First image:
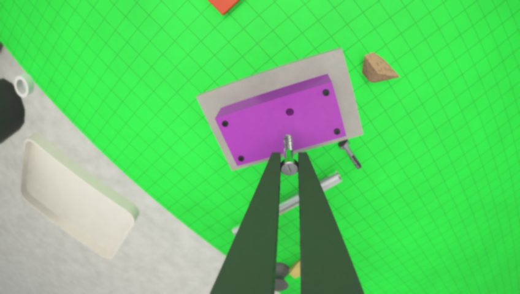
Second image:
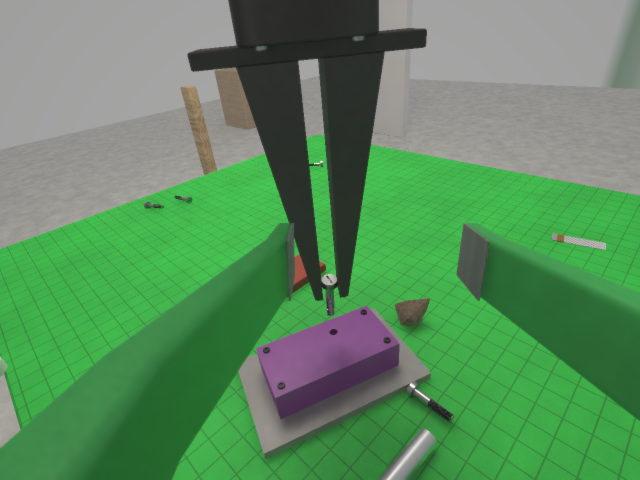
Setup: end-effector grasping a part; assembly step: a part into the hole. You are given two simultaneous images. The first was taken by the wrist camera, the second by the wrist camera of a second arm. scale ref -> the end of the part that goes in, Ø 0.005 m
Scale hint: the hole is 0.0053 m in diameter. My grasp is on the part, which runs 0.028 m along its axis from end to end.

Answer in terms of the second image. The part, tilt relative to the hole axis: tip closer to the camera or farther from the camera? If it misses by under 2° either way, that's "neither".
Farther
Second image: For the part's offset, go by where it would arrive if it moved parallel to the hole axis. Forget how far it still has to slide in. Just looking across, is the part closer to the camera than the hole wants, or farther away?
closer
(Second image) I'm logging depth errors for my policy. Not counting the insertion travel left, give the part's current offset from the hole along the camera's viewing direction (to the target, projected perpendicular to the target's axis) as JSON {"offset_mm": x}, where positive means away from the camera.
{"offset_mm": -6.9}
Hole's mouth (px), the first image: (289, 112)
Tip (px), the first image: (288, 137)
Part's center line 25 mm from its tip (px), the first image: (289, 165)
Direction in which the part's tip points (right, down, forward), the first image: [0.05, -0.60, 0.80]
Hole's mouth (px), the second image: (333, 331)
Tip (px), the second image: (330, 313)
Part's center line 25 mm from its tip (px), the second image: (329, 283)
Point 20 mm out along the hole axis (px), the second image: (331, 308)
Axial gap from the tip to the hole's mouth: 23.0 mm
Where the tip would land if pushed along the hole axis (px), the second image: (333, 340)
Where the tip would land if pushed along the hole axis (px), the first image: (288, 121)
